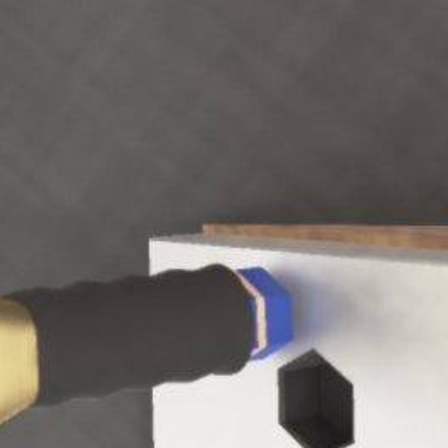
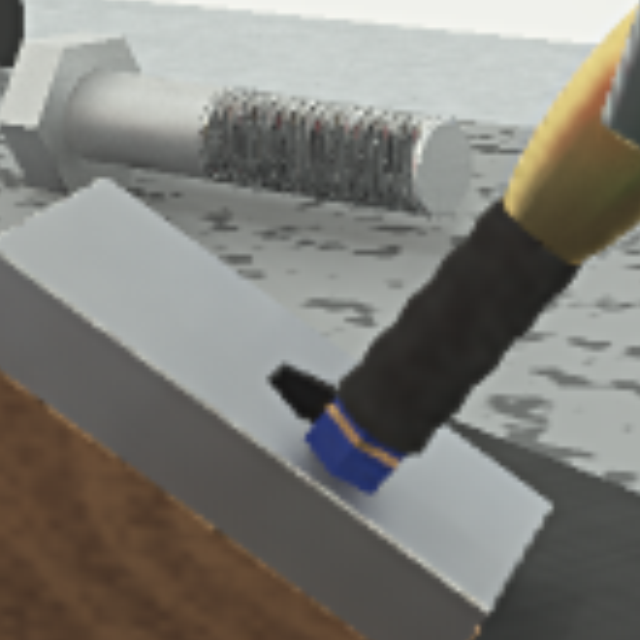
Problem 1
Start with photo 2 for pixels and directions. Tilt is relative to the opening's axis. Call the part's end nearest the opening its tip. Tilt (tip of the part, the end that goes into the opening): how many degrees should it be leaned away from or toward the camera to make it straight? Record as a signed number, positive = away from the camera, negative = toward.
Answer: 2°

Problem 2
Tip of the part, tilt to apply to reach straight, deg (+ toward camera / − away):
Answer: -2°

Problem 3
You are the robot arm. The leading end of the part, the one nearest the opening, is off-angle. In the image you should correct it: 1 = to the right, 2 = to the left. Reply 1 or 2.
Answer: 1

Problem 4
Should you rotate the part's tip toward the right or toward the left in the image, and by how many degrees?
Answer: Toward the right, 5°

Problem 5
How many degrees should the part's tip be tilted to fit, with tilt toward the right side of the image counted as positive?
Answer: 5°

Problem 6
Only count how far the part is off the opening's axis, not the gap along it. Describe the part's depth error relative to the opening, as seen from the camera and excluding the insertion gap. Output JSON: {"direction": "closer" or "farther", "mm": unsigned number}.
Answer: {"direction": "closer", "mm": 10.8}

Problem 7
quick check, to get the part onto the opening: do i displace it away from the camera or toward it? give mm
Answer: away from the camera, 10.8 mm

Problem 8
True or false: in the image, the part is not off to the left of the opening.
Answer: True

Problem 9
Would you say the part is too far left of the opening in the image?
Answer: No

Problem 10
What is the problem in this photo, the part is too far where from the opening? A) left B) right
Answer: B
